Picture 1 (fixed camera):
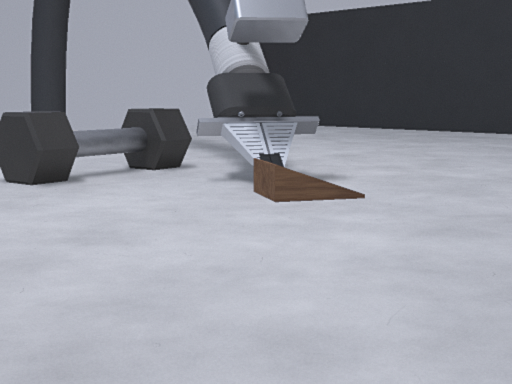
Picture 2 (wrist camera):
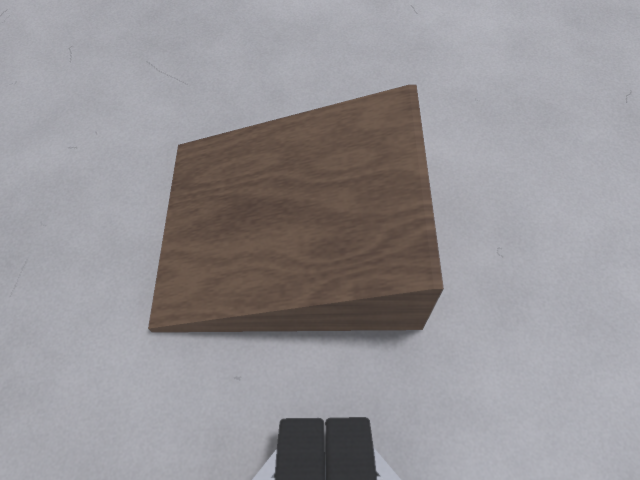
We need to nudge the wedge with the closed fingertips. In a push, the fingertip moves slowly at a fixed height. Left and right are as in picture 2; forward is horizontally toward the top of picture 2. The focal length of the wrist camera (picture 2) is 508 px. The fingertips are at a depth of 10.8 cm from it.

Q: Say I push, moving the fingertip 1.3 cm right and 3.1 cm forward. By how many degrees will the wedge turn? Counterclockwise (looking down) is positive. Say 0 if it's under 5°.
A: 7
